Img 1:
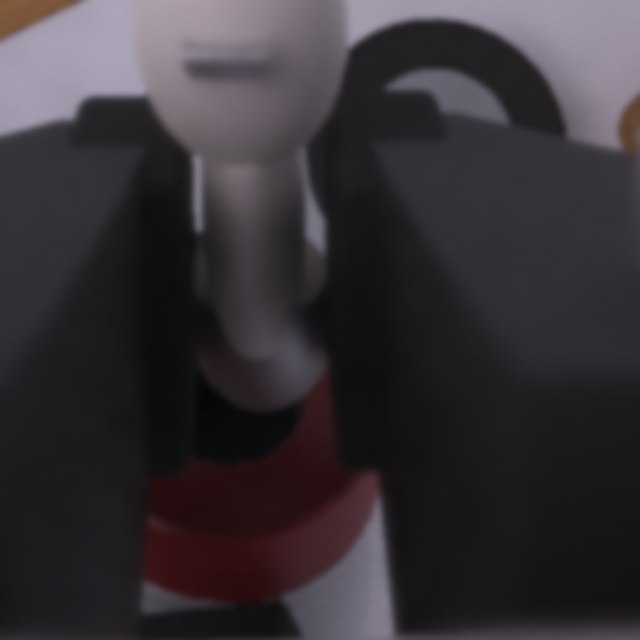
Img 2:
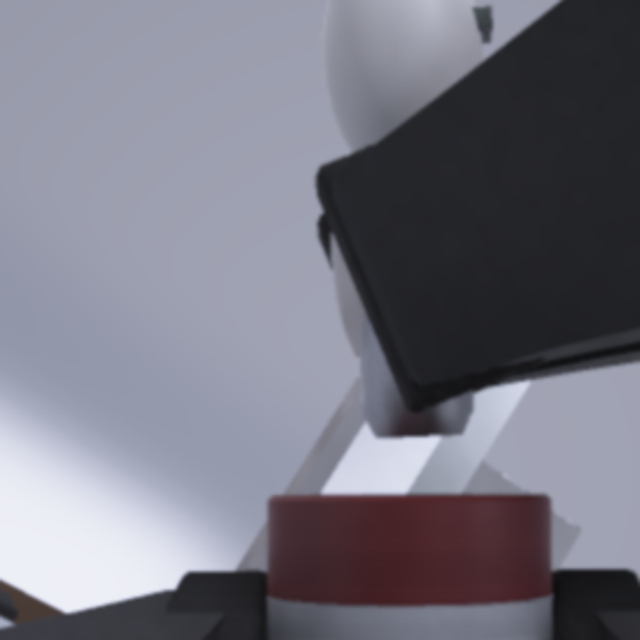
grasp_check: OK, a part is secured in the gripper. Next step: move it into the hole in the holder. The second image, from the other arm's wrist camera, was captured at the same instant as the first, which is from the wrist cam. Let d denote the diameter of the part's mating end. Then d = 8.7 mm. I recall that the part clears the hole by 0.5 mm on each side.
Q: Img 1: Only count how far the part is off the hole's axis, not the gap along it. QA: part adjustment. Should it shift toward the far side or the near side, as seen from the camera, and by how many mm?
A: Far side, 1 mm
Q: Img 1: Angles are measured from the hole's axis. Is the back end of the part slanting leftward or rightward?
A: It slants leftward.
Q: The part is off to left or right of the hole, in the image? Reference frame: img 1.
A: Right
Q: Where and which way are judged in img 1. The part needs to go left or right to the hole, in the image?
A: Left
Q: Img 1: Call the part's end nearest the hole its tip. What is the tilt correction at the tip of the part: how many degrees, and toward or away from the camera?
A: 3° away from the camera
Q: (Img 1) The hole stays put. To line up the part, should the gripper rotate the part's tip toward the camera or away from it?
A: Rotate the tip 3° away from the camera.
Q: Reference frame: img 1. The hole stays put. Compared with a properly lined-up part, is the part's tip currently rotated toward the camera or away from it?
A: The tip is rotated 3° toward the camera.
